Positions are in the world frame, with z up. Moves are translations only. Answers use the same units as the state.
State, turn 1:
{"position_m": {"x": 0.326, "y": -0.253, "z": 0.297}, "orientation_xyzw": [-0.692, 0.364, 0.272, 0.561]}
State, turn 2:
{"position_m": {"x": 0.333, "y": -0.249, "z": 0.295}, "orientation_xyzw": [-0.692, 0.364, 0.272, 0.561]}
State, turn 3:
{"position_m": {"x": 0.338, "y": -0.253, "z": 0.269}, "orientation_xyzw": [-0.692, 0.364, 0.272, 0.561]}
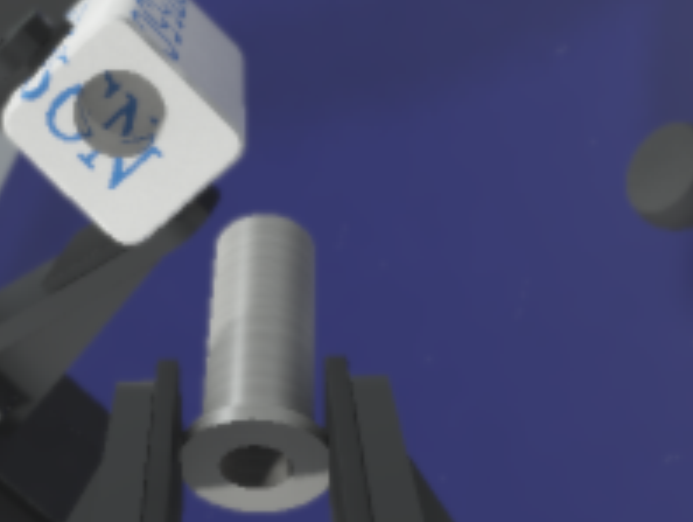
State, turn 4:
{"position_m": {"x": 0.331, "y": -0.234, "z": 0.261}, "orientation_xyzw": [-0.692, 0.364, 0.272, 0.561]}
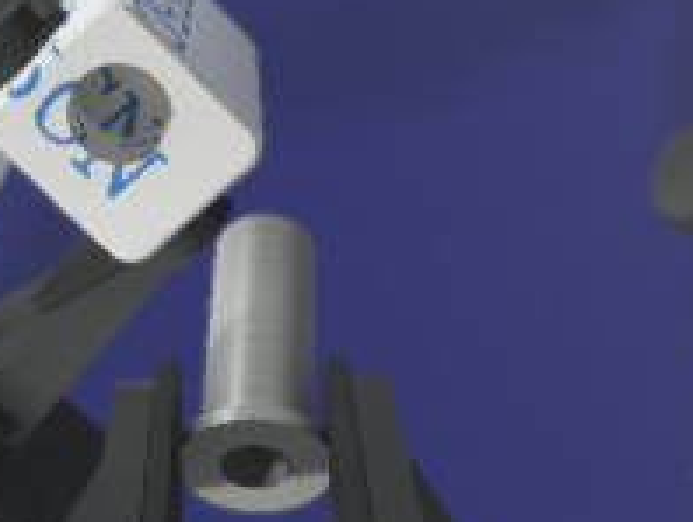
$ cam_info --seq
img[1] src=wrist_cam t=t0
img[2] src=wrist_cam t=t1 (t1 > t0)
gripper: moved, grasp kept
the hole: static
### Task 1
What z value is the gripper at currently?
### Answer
0.261
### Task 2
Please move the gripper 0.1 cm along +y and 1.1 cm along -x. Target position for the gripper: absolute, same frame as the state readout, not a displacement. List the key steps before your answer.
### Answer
Now at {"x": 0.331, "y": -0.234, "z": 0.261}
Move by {"x": -0.011, "y": 0.001, "z": 0.000}
x: 0.331 - 0.011 = 0.320
y: -0.234 + 0.001 = -0.233
z: 0.261 + 0.000 = 0.261
Answer: {"x": 0.320, "y": -0.233, "z": 0.261}
